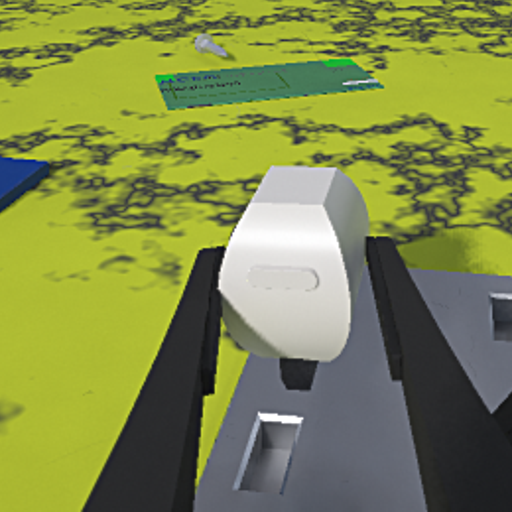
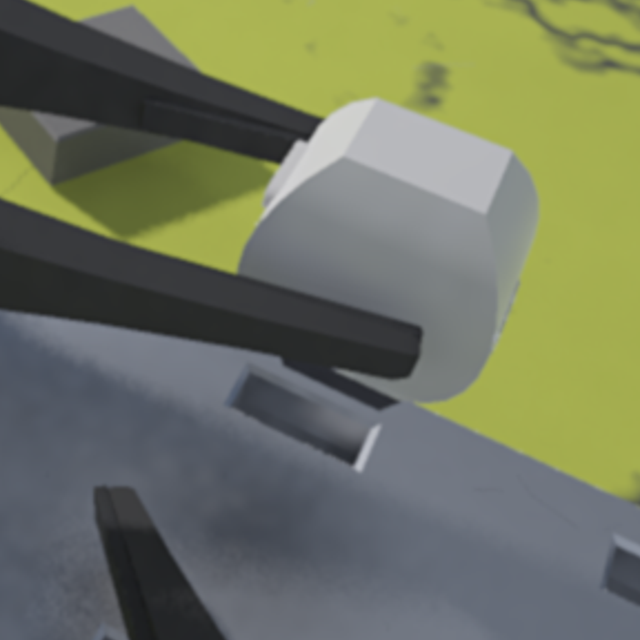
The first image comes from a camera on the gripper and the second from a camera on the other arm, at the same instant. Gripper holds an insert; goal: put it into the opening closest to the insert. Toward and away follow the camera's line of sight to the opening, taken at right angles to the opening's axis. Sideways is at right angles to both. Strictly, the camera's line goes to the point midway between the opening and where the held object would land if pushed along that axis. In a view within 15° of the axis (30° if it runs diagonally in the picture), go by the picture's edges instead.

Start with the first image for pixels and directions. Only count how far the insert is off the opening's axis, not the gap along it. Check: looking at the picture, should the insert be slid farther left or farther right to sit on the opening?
Farther left
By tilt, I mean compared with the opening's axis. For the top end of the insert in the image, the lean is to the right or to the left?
left
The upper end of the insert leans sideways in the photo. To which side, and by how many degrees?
Left, 2°
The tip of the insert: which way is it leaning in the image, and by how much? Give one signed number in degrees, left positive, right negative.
-2°
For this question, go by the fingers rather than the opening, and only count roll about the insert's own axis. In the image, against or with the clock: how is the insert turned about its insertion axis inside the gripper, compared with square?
with the clock
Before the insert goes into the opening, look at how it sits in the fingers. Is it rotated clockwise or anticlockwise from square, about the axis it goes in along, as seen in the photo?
It's rotated clockwise from square.
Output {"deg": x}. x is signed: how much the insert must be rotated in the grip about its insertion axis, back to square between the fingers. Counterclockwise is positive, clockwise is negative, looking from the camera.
{"deg": 13}
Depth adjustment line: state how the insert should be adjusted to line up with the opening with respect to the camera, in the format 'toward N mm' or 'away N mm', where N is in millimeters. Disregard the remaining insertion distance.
toward 1.2 mm
